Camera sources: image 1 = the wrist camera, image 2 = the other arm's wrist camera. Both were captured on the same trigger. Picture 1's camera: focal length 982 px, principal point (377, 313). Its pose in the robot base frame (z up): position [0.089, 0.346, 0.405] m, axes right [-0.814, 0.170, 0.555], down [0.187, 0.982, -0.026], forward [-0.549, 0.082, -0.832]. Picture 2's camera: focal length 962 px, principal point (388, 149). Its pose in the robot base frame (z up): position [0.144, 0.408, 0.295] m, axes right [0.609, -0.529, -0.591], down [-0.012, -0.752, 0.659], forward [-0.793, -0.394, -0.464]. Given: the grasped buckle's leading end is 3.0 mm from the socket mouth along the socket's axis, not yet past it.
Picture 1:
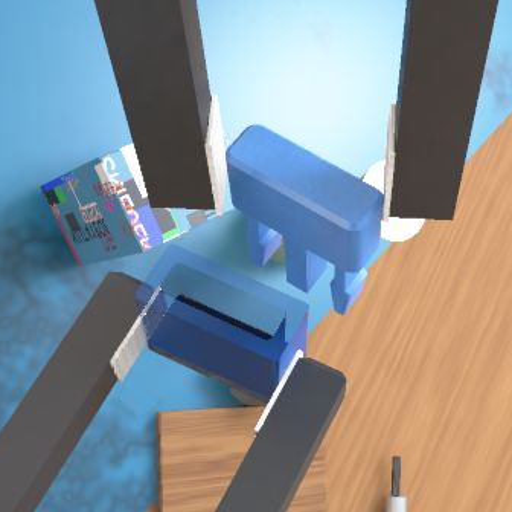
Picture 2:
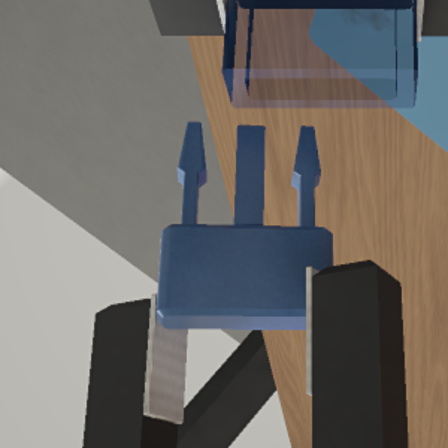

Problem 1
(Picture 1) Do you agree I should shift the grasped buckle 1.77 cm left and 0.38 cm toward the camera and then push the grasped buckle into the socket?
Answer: Not yet. Swing the grasped buckle's rear end 2° right, pivoting on its leading end. Twist it 8° counterclockwise, as seen from its rear end. Then make that move, and guide it straight in.
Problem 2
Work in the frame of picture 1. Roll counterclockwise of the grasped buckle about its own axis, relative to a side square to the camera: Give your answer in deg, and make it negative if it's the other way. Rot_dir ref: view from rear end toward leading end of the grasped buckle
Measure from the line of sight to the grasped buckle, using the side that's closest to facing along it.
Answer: -36
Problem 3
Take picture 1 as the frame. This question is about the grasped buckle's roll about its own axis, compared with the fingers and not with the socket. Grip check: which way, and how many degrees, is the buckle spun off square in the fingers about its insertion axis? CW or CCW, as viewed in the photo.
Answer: CW 31°
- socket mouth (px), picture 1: (222, 300)
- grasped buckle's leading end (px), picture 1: (306, 276)
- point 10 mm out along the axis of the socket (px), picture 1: (219, 275)
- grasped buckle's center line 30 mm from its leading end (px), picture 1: (304, 193)
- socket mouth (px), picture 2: (321, 89)
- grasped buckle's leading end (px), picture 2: (250, 132)
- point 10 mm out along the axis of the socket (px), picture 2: (320, 140)
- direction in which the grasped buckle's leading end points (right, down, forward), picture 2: [-0.04, -0.90, 0.43]
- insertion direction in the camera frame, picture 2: [-0.01, -0.91, 0.40]
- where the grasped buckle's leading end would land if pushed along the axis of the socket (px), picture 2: (251, 118)
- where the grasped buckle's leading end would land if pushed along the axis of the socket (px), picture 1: (306, 283)
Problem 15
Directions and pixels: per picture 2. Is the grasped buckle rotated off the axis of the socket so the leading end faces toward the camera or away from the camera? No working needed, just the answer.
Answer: away
